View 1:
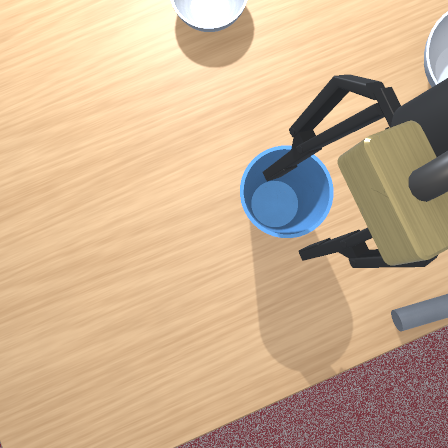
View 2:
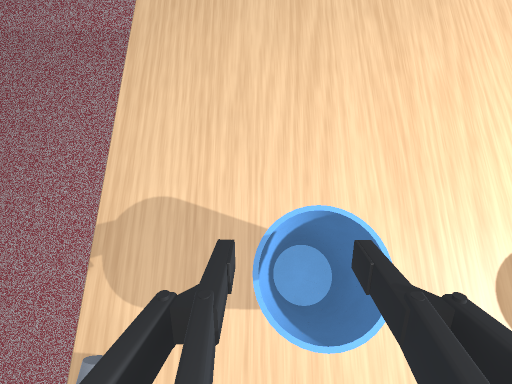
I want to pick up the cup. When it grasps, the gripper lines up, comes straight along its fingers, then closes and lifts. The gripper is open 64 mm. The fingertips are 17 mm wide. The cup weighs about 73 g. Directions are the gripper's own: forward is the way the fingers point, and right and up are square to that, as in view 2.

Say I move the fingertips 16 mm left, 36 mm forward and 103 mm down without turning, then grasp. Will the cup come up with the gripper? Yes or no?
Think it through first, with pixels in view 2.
Open fingertips: [222, 343] and [303, 344]
Their height above the table: 21 mm
Way in: clear.
Between the pads: nothing. They close 15 mm to the side of it.
Answer: No
